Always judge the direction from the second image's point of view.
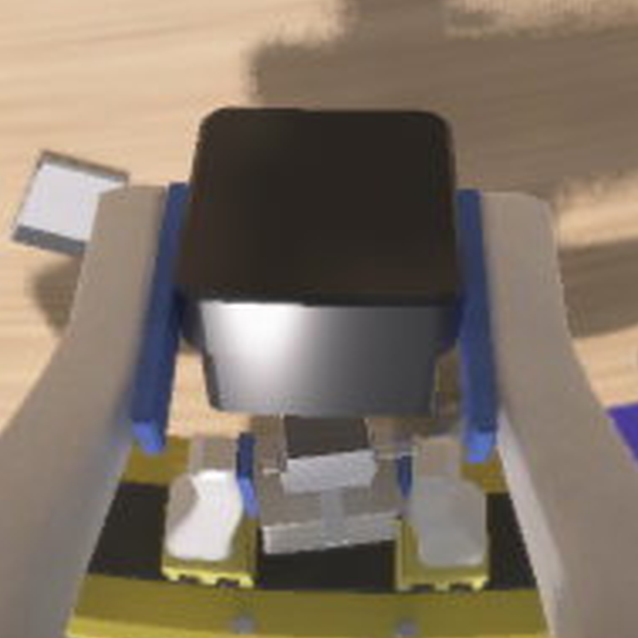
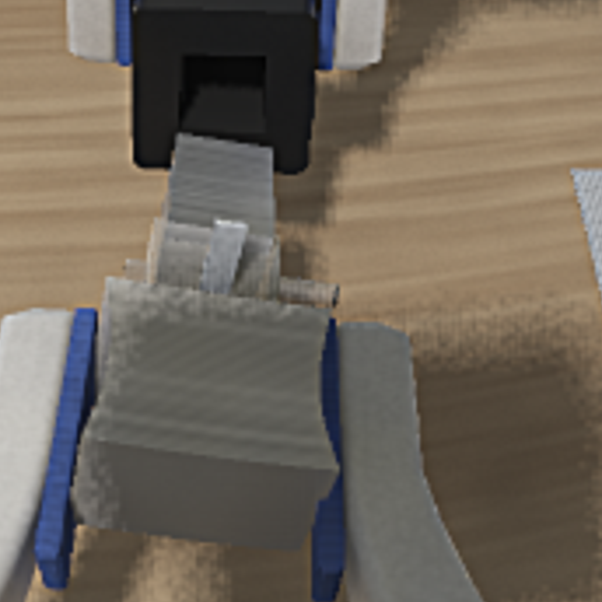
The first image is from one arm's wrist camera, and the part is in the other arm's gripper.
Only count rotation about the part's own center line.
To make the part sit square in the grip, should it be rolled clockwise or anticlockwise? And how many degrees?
9° anticlockwise
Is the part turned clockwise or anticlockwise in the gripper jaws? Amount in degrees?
9° clockwise
